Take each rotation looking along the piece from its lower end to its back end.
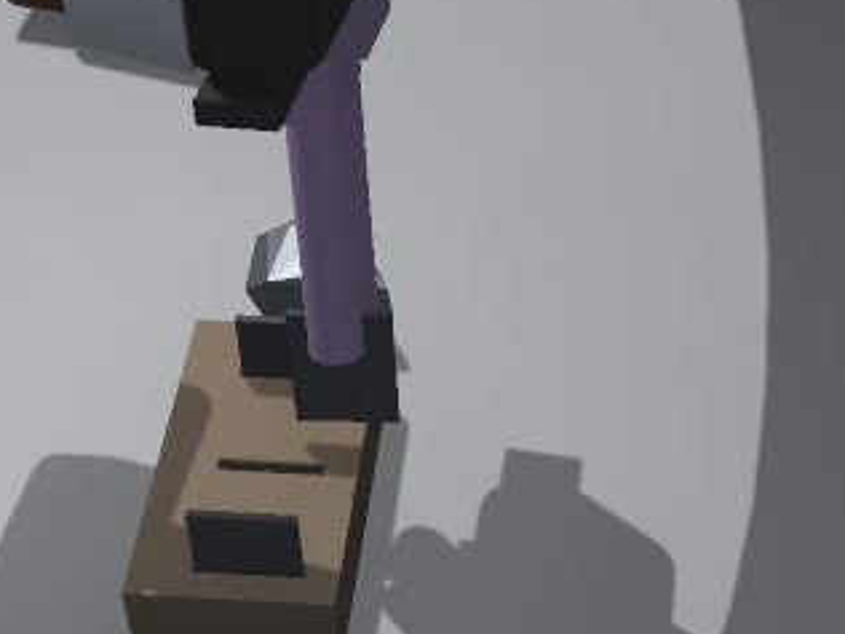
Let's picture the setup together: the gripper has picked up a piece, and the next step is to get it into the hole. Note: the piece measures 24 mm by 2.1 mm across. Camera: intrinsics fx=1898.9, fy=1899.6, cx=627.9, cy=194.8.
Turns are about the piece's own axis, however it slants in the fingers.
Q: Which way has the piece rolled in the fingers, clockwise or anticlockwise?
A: Clockwise

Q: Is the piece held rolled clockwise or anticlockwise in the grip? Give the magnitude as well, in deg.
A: Clockwise, 6 degrees
